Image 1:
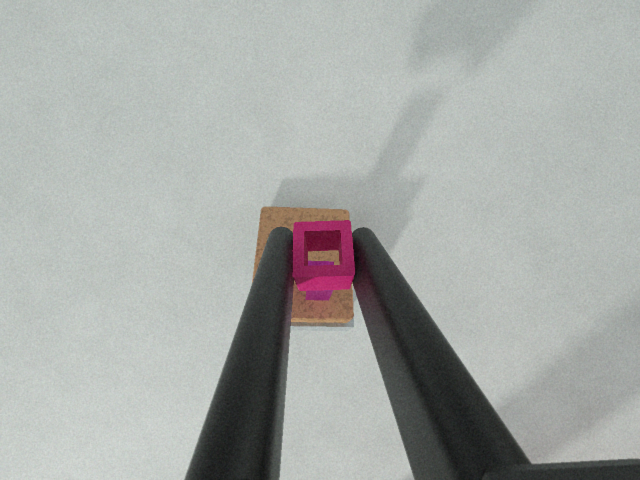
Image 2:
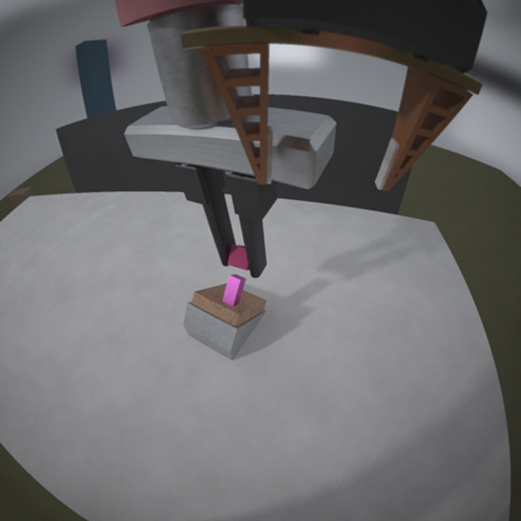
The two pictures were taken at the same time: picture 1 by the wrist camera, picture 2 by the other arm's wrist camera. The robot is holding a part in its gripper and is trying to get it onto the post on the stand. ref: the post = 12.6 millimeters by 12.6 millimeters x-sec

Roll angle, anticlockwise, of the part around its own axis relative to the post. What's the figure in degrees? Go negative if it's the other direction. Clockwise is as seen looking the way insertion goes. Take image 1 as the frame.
+2
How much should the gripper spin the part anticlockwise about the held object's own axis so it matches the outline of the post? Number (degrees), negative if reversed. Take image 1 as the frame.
-2
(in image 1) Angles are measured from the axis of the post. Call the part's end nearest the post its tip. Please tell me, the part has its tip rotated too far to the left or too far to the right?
Too far to the right.
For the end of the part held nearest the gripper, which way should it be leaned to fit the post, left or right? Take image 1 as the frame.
right
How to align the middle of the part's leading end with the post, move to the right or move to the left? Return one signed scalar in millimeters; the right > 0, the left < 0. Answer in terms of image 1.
-0.7
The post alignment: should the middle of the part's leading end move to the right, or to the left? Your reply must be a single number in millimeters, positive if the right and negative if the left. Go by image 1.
-0.7
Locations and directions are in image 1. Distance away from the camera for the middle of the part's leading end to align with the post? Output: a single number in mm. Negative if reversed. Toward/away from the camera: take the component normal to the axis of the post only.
-0.7
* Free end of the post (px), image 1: (320, 274)
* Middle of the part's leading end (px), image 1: (323, 265)
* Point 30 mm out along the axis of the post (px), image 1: (325, 248)
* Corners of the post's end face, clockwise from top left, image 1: (306, 260), (333, 261), (334, 288), (306, 287)
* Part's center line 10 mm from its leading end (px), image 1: (323, 256)
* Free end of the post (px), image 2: (237, 276)
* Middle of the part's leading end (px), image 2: (241, 266)
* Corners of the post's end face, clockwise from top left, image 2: (229, 275), (235, 273), (246, 278), (240, 279)
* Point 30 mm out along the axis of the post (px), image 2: (246, 247)
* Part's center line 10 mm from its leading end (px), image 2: (243, 256)
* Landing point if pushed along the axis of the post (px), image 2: (238, 277)
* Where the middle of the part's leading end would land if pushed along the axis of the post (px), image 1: (322, 272)
